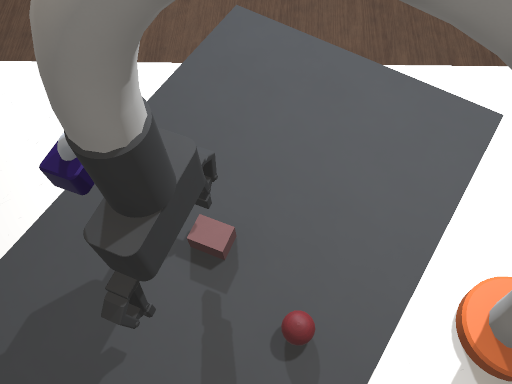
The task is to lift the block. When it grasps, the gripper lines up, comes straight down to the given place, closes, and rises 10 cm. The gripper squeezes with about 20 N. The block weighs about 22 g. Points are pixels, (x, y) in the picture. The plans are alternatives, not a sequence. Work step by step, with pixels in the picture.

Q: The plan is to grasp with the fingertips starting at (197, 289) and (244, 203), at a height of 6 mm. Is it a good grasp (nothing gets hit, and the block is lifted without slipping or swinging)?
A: Way in: clear.
The fingers overlap it by 16 mm from their tips.
Width at the pads: 28 mm
Once gripped, the pads press on it head-on.
Weight: about 22 g
Center of mass: (212, 237), 12 mm horizontally from the middle of where it's gripped
The pads can hold that.
Answer: Yes

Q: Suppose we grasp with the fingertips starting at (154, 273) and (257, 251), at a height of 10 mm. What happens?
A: Way in: clear.
The fingers overlap it by 12 mm from their tips.
They meet a corner or a slope.
That's too steep for friction to hold.
Answer: It slips out as the fingers close.

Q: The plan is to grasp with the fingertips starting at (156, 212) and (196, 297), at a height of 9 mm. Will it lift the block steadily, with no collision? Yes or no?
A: Way in: clear.
Between the pads: nothing. They close 9 mm to the side of it.
Answer: No

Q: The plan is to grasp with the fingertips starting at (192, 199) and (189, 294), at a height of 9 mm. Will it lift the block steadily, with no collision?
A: Way in: clear.
The fingers overlap it by 13 mm from their tips.
They meet a corner or a slope.
That's too steep for friction to hold.
Answer: No

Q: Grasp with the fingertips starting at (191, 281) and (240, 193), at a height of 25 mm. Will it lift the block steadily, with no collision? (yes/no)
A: Way in: clear.
Between the pads: nothing. They close 2 mm short of it.
Answer: no

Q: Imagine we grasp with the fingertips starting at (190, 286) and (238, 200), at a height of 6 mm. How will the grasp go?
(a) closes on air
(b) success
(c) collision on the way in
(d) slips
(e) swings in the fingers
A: Way in: clear.
The fingers overlap it by 17 mm from their tips.
Width at the pads: 28 mm
Once gripped, the pads press on it head-on.
Weight: about 22 g
Center of mass: (212, 237), 4 mm horizontally from the middle of where it's gripped
The pads can hold that.
Answer: b
